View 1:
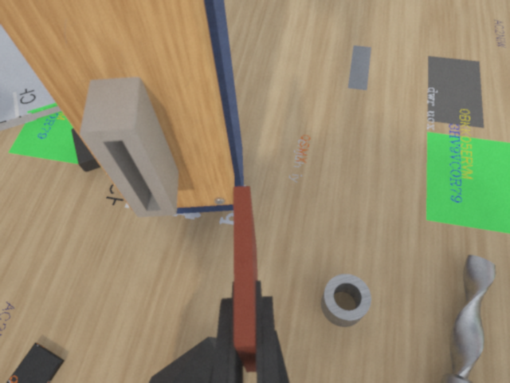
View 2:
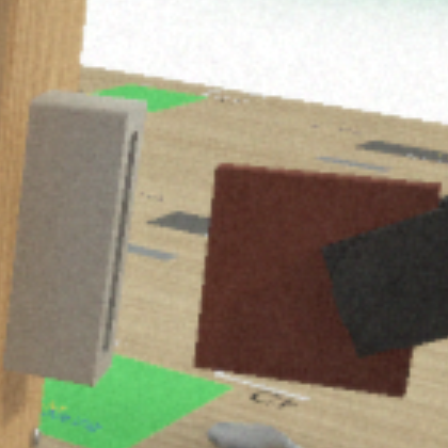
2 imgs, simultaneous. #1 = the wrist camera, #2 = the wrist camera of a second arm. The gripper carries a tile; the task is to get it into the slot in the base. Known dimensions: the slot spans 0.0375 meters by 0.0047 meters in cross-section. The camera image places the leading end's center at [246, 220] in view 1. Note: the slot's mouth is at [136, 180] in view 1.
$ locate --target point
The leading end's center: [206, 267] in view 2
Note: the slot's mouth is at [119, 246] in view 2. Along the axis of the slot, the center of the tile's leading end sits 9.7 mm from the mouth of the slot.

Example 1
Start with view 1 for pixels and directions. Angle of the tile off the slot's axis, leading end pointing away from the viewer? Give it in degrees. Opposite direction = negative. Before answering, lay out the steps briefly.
If it were straight, the tile would be seen about 65° from end-on
It's seen about 63° from end-on
Its back end leans 65 - 63 = 2° toward the viewer, so its leading end points away from the viewer
Final answer: 2

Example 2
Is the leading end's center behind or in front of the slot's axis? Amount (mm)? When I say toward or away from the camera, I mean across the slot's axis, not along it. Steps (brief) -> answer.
View 1: leading end at [246, 220], slot at [136, 180]
View 2: leading end at [206, 267], slot at [119, 246]
Let g be the gap along the axis, d the offset away from view 1's camera, and s the offset to the right in view 1
s ≈ 30.6 mm
In view 1 it looks 7.8 mm out along the axis: 0.87 g + 0.49 d - 0.07 s = 7.8
In view 2 it looks 1.2 mm across the axis (down is positive): 1.0 d - 0.07 s = 1.2
Solving: g = 9.5 mm, d = 3.3 mm
Final answer: behind, 3.3 mm
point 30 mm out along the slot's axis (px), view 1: [124, 289]
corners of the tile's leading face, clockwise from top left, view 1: [233, 186], [250, 185], [256, 246], [243, 247]
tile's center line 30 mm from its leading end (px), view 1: [249, 330]
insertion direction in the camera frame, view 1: [-0.04, -0.88, 0.48]
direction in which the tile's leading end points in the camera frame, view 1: [-0.03, -0.85, 0.52]
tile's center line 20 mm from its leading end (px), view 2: [320, 281]
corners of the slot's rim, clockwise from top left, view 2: [131, 134], [138, 129], [108, 350], [101, 358]
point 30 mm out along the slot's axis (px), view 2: [305, 276]
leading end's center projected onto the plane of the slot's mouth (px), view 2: [153, 258]
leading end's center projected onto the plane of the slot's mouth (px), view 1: [245, 190]

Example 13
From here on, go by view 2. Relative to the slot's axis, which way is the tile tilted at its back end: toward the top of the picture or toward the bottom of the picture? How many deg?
up, 2°

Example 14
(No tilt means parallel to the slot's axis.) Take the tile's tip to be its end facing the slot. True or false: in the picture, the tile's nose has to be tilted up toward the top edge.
True
